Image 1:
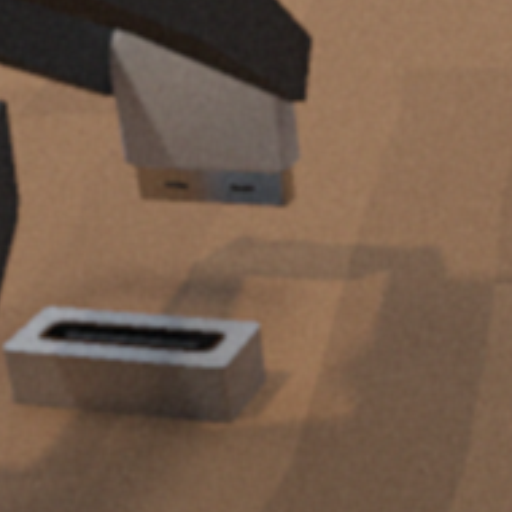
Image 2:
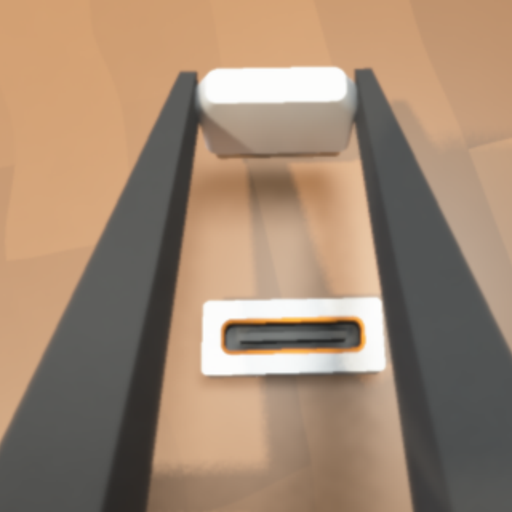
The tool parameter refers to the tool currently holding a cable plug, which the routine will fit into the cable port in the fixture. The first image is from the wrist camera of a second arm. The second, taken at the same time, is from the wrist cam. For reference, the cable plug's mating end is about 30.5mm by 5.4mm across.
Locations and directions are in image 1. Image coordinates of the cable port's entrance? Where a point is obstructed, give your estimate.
(131, 336)

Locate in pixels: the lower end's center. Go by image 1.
(217, 198)

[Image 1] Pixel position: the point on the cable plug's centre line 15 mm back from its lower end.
(206, 123)

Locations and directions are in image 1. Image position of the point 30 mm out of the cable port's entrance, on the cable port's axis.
(104, 169)

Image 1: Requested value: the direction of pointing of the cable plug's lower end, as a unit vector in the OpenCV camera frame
[0.09, 0.93, 0.35]

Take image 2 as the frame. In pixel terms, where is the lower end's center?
(278, 147)

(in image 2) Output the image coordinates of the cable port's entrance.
(292, 335)

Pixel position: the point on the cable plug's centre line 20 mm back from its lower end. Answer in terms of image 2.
(276, 114)

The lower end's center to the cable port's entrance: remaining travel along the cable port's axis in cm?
0.6 cm

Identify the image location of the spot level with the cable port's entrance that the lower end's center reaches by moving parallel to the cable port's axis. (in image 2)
(278, 156)

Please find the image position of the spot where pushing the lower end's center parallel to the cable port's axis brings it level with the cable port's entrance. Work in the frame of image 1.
(221, 229)

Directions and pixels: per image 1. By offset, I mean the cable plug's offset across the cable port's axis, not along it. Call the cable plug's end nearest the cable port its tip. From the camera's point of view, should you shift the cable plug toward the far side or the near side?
The near side

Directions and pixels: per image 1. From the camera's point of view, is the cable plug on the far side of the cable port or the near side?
The far side

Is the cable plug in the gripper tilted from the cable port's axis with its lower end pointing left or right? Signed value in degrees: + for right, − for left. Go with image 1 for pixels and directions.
0.0

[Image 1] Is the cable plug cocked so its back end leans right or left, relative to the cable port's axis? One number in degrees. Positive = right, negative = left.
0.0

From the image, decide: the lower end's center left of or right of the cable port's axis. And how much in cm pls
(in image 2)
0.4 cm left

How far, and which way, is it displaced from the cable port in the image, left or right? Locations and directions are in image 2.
4 mm left
